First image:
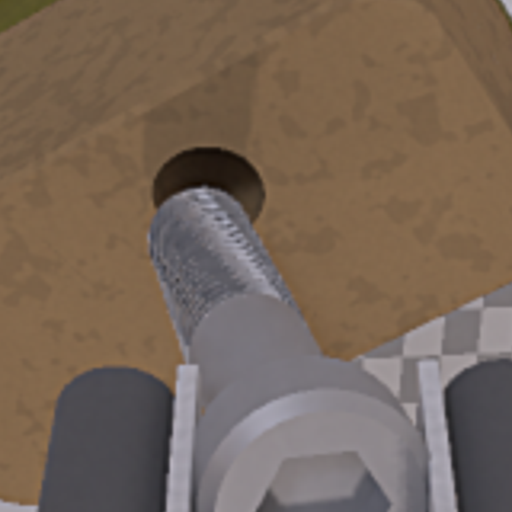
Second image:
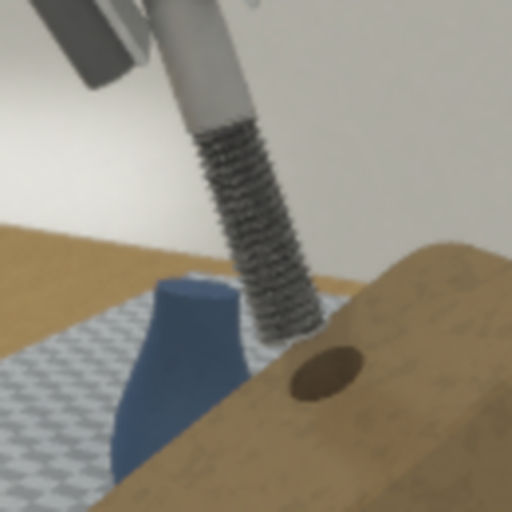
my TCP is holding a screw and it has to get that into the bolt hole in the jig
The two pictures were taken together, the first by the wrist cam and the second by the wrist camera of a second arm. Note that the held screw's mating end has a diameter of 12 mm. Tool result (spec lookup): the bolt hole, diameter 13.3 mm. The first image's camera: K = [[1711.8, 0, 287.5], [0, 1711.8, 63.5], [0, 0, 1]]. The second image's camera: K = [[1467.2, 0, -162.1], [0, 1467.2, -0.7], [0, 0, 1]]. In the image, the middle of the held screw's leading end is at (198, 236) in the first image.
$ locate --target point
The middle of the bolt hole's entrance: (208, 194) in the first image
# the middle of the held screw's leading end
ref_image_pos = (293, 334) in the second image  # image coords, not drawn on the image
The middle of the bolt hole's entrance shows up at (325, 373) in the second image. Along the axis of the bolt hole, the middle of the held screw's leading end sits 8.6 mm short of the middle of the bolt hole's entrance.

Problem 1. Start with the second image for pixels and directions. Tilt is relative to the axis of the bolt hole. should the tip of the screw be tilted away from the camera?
yes

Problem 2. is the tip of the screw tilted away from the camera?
no

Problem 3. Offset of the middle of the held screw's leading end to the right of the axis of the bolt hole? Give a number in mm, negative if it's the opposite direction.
-0.8

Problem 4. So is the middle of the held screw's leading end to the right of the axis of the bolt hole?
No

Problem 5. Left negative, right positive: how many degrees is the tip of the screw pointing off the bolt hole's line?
-15°

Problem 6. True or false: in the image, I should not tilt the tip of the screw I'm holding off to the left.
True

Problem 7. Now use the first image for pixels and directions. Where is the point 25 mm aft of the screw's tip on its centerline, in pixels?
(232, 311)

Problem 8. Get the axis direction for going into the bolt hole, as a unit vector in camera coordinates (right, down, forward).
[0.00, -0.48, 0.88]

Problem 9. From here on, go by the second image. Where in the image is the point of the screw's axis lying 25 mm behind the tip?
(243, 186)

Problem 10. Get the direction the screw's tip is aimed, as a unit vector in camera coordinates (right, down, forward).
[0.31, 0.95, -0.04]

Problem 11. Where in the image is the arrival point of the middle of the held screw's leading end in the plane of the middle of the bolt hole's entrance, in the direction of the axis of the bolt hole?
(321, 375)

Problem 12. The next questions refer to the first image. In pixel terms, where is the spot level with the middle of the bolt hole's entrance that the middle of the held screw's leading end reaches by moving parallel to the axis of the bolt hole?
(201, 195)

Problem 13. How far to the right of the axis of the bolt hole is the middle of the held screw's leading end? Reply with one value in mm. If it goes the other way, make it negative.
-0.8
